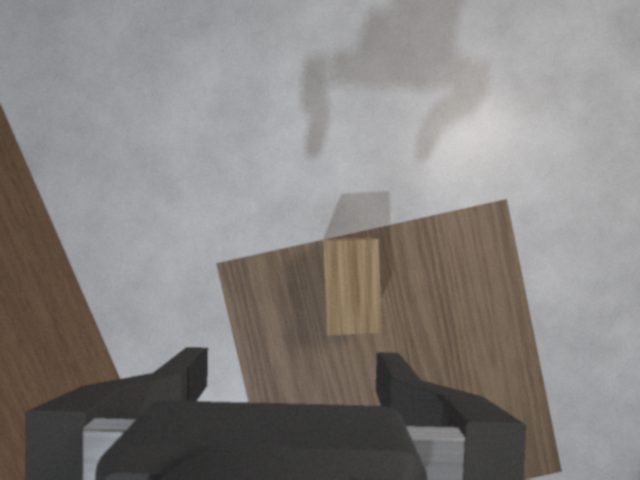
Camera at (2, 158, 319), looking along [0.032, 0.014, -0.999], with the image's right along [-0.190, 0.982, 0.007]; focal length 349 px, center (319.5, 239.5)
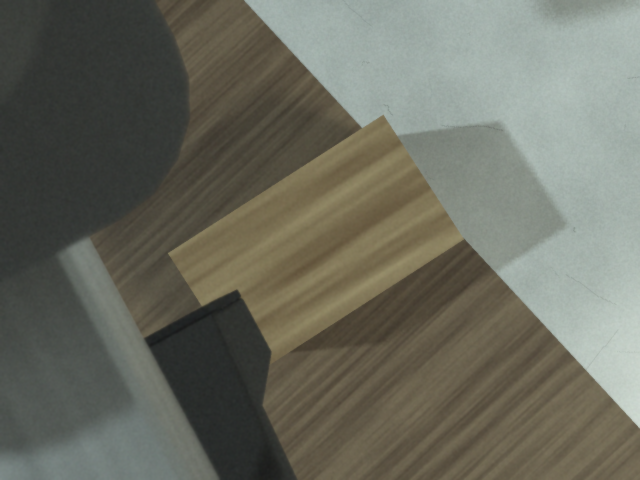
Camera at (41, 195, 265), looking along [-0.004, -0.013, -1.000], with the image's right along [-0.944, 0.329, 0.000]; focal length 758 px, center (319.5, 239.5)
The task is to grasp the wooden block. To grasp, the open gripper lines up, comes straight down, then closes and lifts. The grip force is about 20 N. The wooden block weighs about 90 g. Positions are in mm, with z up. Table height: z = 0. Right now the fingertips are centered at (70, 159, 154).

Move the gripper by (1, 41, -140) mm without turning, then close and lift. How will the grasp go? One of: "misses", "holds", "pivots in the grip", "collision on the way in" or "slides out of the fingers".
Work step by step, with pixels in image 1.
Open fingertips: (303, 313) and (394, 316)
Their height above the table: 14 mm
Way in: clear.
The fingers overlap it by 33 mm from their tips.
Width at the pads: 43 mm
Once gripped, the pads press on it head-on.
Weight: about 90 g
Center of mass: (350, 282), 32 mm horizontally from the middle of where it's gripped
The pads can hold that.
Answer: holds

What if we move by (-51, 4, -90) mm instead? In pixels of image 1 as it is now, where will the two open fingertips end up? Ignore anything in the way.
(264, 251) and (373, 254)

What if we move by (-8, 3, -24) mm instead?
(229, 335) and (376, 339)

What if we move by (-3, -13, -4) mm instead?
(184, 352) and (349, 357)

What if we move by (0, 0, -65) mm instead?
(238, 327) and (359, 331)
